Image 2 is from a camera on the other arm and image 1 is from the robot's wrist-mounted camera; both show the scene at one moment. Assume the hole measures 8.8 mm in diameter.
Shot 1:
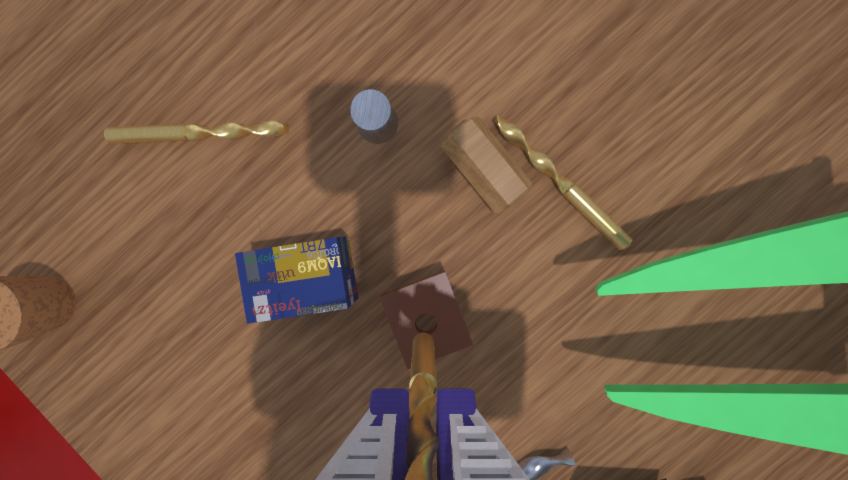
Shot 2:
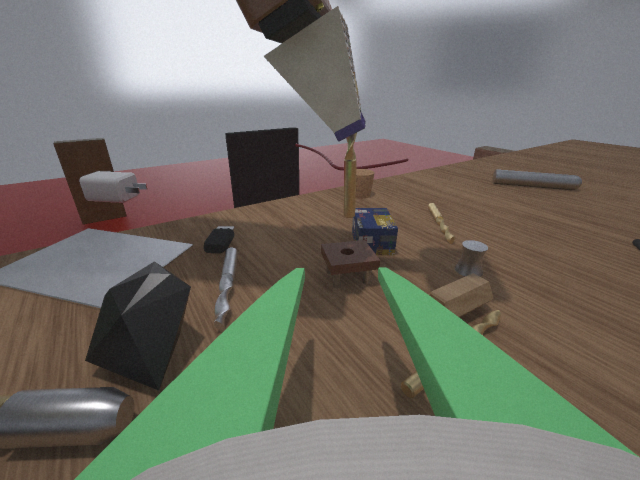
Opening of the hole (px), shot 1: (425, 324)
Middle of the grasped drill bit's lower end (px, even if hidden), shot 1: (423, 342)
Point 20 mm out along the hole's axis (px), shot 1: (424, 338)
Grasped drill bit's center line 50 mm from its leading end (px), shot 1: (423, 417)
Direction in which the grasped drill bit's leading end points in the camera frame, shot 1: [0.00, -0.07, 1.00]
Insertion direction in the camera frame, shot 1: [0.02, -0.03, 1.00]
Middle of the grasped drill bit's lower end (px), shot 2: (349, 216)
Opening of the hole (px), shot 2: (347, 251)
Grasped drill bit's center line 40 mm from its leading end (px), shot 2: (350, 149)
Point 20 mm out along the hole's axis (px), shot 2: (348, 223)
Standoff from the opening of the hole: 24.8 mm
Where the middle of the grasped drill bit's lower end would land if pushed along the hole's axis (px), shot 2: (347, 251)
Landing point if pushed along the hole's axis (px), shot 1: (424, 324)
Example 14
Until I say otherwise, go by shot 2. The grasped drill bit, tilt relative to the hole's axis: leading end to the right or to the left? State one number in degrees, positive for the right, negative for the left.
+2
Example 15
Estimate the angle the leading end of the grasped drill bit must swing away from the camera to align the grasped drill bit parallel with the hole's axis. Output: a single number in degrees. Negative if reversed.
-1
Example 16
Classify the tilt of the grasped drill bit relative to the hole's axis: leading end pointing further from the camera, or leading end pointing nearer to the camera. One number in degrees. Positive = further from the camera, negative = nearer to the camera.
+1
